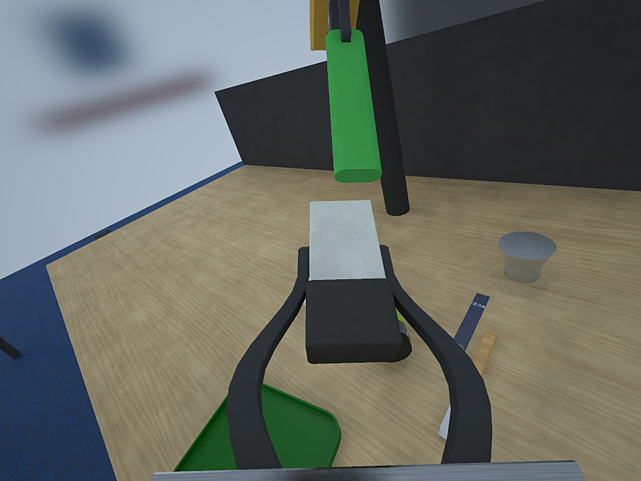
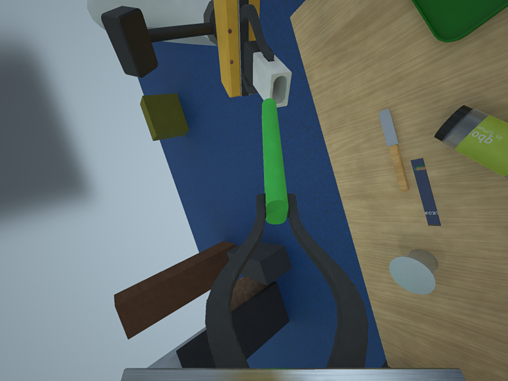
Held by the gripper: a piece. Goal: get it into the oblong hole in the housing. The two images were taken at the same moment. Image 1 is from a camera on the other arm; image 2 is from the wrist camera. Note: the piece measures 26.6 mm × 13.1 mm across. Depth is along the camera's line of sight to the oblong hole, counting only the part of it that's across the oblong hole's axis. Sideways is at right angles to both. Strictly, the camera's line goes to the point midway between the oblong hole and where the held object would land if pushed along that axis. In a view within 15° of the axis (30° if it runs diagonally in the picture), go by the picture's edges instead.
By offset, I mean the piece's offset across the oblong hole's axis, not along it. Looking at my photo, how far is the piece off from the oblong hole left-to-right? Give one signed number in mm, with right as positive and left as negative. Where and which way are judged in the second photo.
-18.9 mm
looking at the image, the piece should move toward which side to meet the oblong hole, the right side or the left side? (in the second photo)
the right side
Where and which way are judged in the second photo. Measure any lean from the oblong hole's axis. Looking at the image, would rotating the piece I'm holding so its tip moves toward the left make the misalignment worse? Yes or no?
No
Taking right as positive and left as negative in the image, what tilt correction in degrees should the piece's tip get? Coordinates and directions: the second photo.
-15°
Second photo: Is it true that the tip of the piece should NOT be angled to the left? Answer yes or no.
no
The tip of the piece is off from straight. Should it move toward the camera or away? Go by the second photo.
toward
